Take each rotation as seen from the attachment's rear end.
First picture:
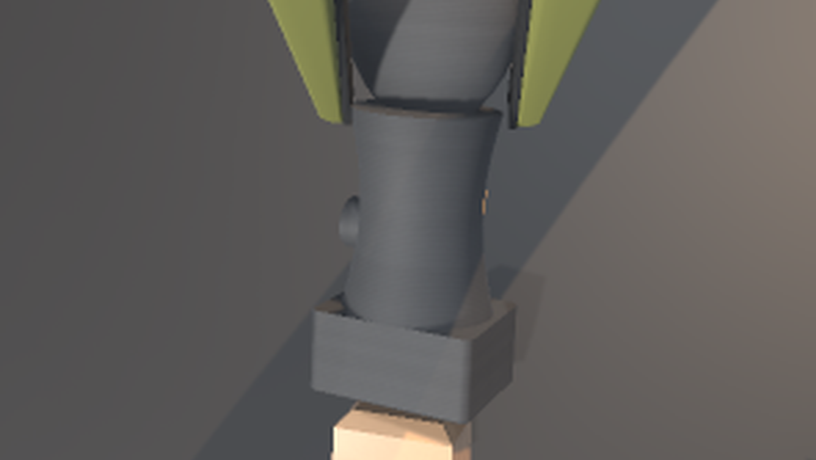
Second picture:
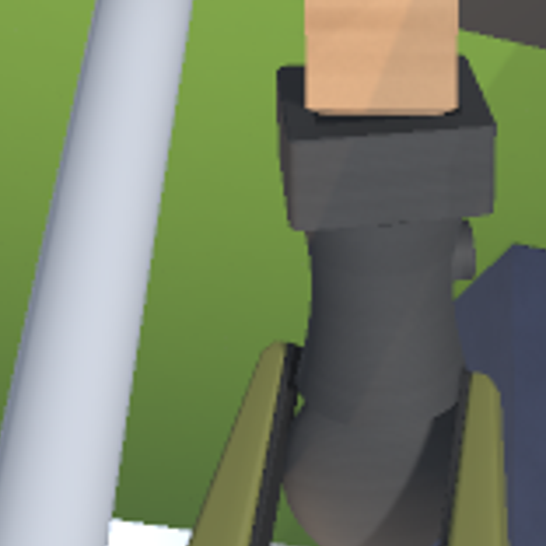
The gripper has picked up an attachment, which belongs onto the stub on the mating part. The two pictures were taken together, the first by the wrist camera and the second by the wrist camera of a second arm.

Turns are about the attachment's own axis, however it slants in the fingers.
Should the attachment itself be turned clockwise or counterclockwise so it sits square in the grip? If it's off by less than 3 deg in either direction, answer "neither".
Counterclockwise
